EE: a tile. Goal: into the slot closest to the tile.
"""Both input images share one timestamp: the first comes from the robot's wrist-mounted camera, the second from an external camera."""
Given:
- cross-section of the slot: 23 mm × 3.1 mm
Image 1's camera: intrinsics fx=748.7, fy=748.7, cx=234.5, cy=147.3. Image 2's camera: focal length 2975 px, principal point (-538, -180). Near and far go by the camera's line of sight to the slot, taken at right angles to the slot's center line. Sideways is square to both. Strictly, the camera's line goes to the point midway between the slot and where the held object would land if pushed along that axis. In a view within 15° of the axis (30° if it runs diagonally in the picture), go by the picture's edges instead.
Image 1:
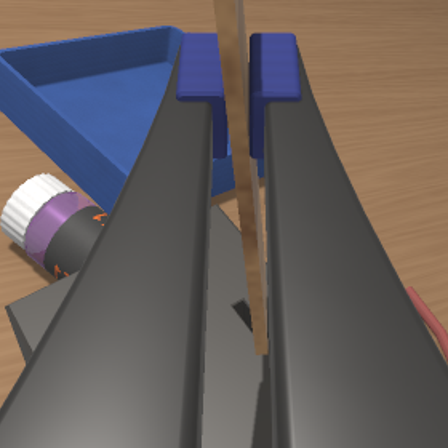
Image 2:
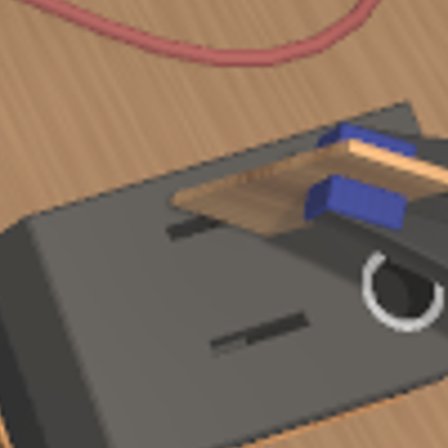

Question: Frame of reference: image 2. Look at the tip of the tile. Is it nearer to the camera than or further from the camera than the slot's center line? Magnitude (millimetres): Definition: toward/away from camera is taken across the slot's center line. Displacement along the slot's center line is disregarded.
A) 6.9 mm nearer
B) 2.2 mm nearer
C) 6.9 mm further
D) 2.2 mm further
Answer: B
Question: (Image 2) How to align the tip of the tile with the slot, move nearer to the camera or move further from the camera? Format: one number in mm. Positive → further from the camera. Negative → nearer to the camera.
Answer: 2.2
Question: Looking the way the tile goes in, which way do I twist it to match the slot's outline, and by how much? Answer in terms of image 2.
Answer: Counterclockwise, 33°
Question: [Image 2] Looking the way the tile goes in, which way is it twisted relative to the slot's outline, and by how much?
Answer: Clockwise, 33°
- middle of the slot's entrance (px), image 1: (265, 337)
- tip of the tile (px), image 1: (260, 308)
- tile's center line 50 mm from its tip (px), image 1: (245, 157)
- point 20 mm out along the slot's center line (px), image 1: (268, 286)
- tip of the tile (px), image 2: (221, 214)
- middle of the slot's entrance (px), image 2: (216, 219)
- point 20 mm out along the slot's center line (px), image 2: (248, 201)
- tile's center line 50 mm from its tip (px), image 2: (314, 188)
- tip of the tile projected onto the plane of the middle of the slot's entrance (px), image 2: (207, 222)
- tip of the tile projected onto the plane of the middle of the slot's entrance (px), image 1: (259, 330)
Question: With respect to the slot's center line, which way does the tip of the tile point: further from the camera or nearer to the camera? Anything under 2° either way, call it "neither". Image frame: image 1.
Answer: further
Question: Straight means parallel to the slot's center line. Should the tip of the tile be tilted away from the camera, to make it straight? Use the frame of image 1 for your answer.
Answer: No
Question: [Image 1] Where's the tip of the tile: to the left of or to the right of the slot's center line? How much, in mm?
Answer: left, 1.3 mm
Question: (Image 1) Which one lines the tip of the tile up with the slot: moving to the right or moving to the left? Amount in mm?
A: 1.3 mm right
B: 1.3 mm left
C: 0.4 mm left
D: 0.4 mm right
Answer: A
